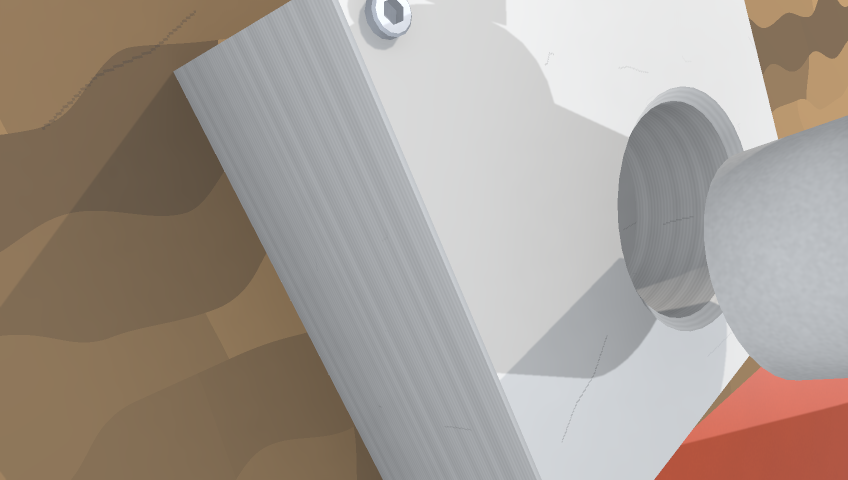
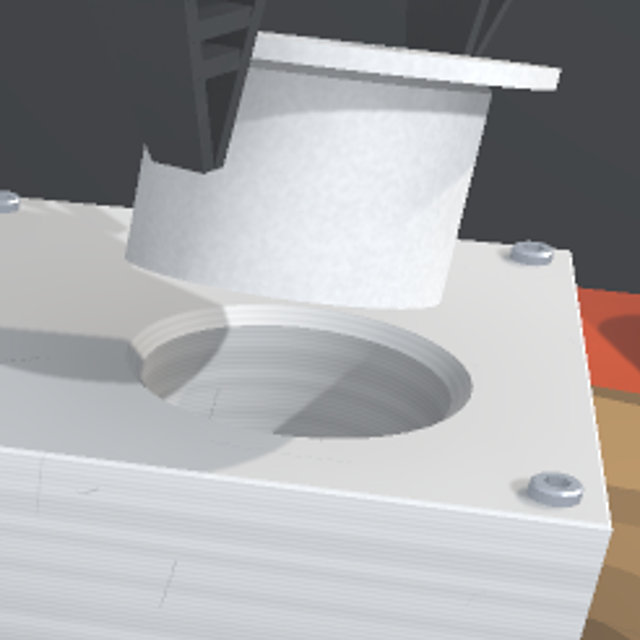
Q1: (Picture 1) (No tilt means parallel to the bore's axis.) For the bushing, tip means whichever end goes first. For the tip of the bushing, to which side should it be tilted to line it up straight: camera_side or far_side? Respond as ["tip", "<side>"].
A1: ["tip", "camera_side"]

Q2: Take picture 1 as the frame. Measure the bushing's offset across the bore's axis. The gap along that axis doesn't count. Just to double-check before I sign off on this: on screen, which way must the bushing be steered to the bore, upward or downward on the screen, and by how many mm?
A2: Upward, 8.5 mm

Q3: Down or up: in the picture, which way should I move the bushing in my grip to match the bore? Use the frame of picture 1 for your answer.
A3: up

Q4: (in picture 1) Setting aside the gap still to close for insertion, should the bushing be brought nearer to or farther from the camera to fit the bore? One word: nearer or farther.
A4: nearer

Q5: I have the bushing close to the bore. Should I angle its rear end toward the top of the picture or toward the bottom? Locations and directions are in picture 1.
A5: Bottom

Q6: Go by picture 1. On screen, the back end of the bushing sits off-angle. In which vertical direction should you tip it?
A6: Down
